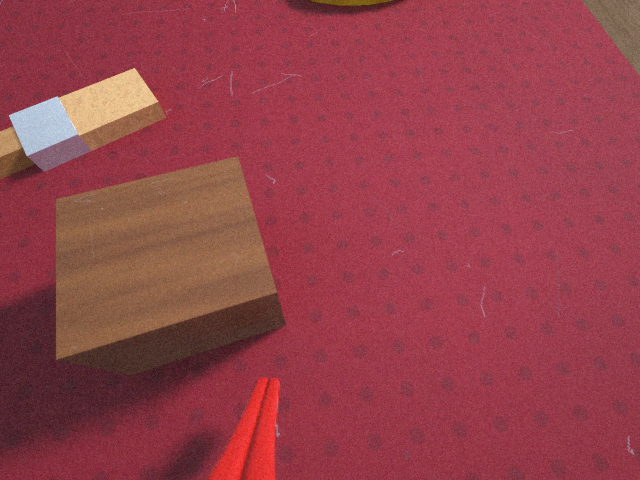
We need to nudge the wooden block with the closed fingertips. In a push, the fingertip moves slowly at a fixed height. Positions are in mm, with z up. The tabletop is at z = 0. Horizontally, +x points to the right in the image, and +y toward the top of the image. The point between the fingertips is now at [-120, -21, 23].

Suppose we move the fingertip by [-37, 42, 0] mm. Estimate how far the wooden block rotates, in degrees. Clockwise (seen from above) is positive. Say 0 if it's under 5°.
0

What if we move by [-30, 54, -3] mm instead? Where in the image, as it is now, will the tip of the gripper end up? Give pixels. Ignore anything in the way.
[208, 251]

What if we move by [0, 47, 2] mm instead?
[275, 263]
